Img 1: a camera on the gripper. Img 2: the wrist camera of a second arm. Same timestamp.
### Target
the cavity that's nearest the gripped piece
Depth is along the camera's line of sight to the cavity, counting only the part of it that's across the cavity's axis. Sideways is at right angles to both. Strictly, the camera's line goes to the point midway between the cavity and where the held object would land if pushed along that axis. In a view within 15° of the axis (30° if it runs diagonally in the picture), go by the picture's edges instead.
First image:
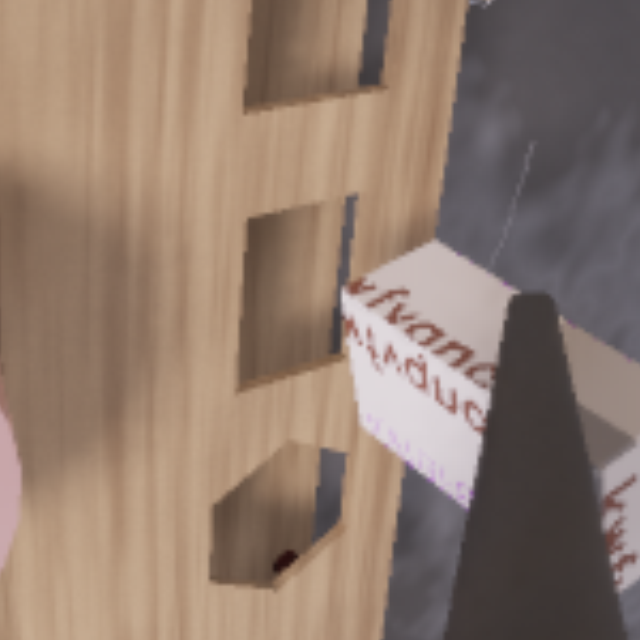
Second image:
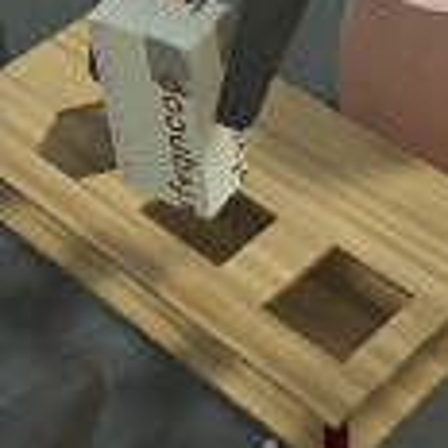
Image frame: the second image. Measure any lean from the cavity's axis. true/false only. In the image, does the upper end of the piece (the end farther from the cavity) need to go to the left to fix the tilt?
true
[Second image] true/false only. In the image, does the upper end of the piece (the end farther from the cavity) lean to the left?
false
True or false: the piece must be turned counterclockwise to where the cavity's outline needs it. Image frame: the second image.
False
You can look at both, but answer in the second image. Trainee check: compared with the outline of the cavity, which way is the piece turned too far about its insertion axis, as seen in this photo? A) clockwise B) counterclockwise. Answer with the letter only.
B
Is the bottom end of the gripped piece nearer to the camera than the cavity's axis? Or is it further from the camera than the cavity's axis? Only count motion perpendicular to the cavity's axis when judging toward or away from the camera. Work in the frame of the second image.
nearer
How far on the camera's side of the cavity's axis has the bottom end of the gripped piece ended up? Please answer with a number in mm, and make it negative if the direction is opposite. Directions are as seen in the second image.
2.8
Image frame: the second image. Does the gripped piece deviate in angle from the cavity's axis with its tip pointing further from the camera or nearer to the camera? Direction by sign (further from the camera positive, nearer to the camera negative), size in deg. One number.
1
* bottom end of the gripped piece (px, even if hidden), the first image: [395, 332]
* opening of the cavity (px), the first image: [301, 293]
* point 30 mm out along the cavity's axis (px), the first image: [455, 411]
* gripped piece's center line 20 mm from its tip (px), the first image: [504, 409]
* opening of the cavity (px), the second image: [207, 213]
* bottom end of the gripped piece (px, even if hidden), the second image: [185, 180]
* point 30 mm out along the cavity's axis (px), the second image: [188, 107]
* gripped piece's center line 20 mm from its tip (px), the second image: [173, 105]
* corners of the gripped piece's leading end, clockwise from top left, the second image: [161, 143], [244, 176], [209, 219], [125, 183]
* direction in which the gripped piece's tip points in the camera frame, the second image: [0.02, 0.62, 0.78]
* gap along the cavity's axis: 13.7 mm
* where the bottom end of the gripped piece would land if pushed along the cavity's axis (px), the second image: [194, 226]
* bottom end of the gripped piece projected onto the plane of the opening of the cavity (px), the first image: [328, 283]
